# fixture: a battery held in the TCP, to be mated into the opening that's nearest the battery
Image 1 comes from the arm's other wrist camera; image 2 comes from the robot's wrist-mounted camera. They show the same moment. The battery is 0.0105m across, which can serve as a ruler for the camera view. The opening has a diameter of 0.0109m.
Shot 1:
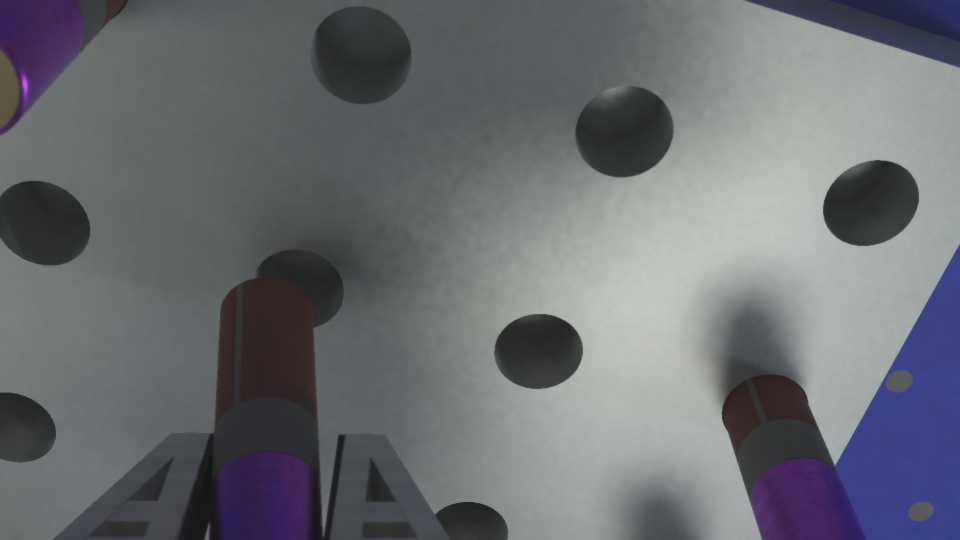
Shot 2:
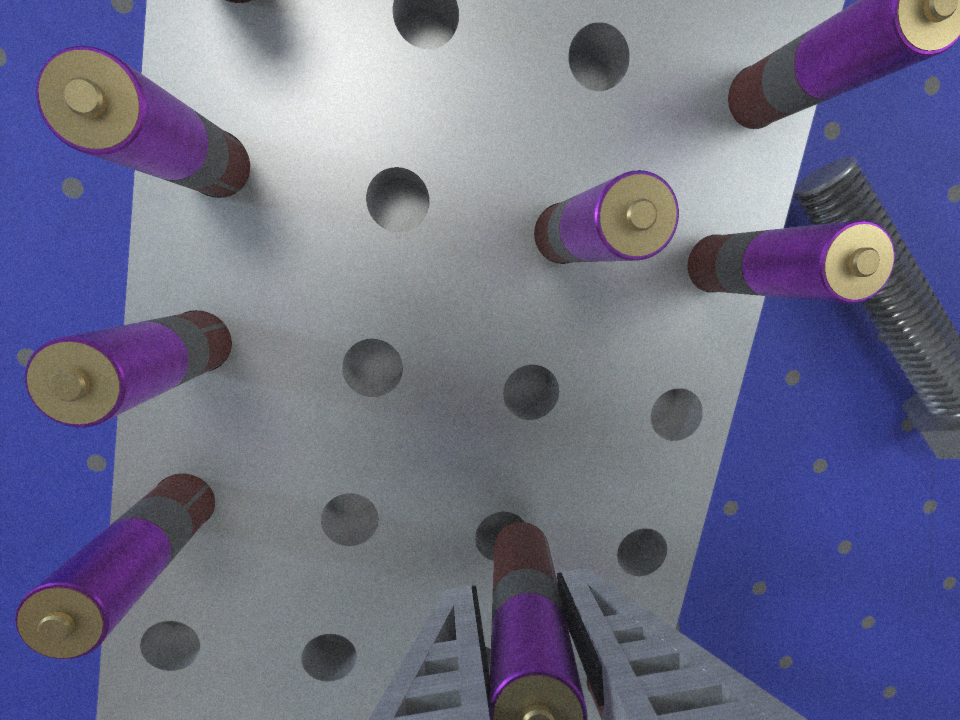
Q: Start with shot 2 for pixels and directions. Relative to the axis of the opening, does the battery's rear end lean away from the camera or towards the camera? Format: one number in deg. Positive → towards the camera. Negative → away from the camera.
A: 10

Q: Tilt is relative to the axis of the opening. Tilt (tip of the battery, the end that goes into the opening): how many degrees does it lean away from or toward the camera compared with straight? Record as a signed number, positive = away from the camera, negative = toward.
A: 10°

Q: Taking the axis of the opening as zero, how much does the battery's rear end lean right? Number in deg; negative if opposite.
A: -6

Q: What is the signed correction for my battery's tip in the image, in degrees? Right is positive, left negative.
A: -6°

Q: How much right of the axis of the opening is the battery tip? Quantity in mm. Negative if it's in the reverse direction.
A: 2.9
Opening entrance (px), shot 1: (298, 290)
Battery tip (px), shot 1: (266, 311)
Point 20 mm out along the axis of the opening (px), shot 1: (273, 384)
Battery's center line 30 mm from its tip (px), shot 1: (266, 508)
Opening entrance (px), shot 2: (502, 536)
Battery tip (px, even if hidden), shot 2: (521, 547)
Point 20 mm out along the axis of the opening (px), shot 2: (521, 600)
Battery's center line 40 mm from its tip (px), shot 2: (535, 693)
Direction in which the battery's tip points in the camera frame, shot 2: [0.04, -0.04, 1.00]
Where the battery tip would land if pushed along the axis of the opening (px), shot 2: (516, 534)
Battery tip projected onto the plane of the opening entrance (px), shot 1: (273, 289)

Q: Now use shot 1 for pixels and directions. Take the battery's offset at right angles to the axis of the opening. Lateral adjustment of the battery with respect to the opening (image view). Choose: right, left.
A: Right
